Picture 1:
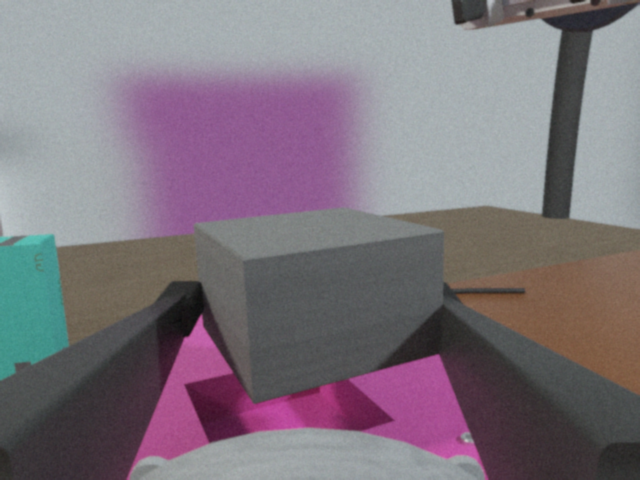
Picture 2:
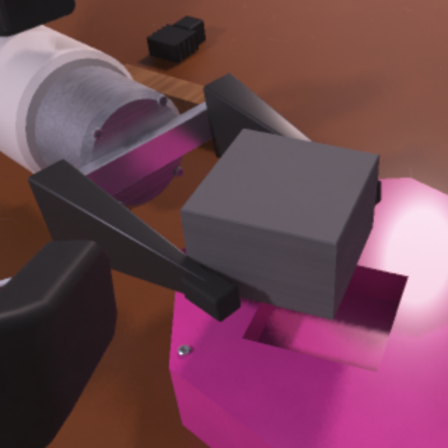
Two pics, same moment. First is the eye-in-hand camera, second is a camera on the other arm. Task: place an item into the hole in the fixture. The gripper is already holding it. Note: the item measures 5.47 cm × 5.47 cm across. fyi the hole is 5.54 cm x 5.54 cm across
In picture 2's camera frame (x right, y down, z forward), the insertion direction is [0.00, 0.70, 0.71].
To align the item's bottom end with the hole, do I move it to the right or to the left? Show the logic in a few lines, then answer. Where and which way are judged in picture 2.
Bottom at (286, 255), hole at (329, 305)
Gap along the axis ≈ 27.4 mm
Pushed straight in, it lands at (288, 304)
Its miss has a component of 40.8 px to the left
Scale that way ≈ 2.41 px/mm
Offset = 40.8 / 2.41 = 16.9 mm
=> right
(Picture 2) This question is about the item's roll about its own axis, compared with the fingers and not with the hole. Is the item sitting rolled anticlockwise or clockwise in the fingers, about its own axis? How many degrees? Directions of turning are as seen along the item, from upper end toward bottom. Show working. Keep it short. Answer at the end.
Across its bottom, its midline runs from (222, 241) to (352, 271)
Square in the fingers, that would run from (239, 225) to (338, 288)
So it's rolled about 24° anticlockwise
=> 24° anticlockwise
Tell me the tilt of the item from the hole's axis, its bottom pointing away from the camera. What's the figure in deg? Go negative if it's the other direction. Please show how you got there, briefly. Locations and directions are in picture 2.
If it were straight, the item would be seen about 48° from end-on
It's seen about 49° from end-on
Its upper end leans 49 - 48 = 1° further from the camera, so its bottom points nearer to the camera
=> -1
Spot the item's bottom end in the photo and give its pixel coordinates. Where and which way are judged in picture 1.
(312, 340)
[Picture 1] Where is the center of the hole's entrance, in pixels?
(281, 400)
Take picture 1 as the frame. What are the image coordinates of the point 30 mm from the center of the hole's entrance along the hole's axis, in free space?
(278, 317)
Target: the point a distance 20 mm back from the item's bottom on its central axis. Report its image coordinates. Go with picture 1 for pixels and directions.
(309, 277)
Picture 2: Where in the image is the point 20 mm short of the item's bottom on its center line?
(285, 214)
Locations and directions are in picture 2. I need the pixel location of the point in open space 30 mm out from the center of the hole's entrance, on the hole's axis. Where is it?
(330, 251)
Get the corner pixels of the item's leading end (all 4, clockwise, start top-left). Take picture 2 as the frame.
(248, 202), (371, 229), (331, 319), (193, 285)
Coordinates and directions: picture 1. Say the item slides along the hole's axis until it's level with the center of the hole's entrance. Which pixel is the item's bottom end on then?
(313, 421)
